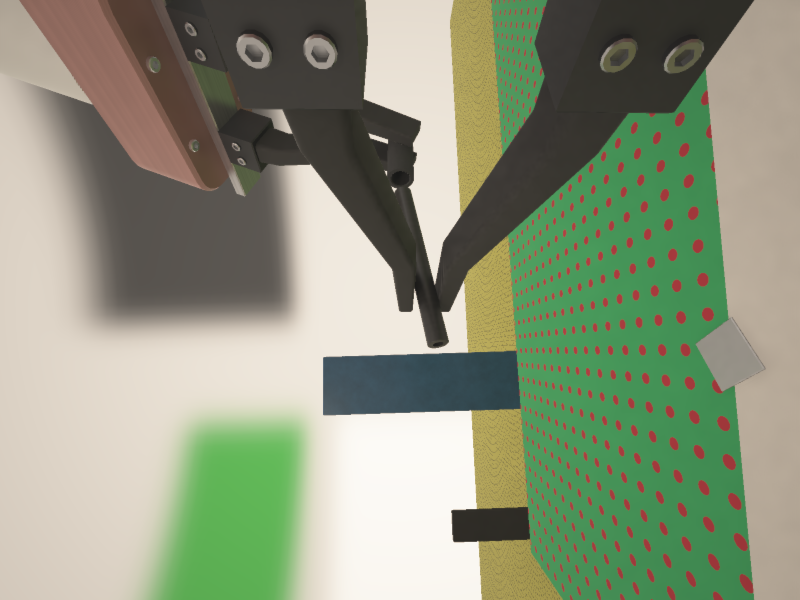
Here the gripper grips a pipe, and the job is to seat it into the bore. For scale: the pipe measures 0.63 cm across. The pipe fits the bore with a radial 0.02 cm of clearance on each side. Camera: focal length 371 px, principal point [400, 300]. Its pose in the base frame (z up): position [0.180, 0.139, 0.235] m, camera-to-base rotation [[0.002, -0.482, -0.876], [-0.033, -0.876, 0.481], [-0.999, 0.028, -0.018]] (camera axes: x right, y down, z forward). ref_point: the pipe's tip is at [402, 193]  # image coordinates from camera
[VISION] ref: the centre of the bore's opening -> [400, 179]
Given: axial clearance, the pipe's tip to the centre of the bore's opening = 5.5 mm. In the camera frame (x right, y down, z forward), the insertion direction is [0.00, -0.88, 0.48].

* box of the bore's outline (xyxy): [391, 171, 409, 185]
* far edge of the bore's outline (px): [400, 185]
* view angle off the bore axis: 43 deg
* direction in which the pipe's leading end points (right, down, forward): [-0.17, -0.86, 0.47]
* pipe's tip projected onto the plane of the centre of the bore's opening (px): [402, 182]
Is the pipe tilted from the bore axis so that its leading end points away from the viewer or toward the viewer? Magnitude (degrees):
0 deg
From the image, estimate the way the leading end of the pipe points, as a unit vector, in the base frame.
[0.00, 0.99, 0.14]
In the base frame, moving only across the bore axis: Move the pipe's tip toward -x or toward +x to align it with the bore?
+x
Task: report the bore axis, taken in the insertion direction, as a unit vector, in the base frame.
[0.00, 1.00, -0.03]
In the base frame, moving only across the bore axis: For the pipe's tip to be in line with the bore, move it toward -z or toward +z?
+z
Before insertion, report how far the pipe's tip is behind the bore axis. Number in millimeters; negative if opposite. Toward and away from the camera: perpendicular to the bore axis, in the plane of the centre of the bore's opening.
1
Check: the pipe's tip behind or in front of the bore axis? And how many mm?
behind, 1 mm
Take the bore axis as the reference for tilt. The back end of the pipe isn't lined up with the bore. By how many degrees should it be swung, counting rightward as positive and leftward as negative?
-10°
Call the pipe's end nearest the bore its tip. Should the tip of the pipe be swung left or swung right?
It should be swung right.
